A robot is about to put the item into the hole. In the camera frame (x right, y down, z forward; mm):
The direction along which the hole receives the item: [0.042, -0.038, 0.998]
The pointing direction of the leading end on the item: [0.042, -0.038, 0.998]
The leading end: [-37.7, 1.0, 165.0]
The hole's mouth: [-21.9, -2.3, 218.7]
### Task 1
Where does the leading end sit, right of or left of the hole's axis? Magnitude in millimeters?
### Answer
13.6 mm left
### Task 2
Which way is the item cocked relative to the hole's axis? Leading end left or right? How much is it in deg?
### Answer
0 deg
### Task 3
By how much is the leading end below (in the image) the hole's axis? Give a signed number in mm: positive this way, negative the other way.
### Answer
1.2
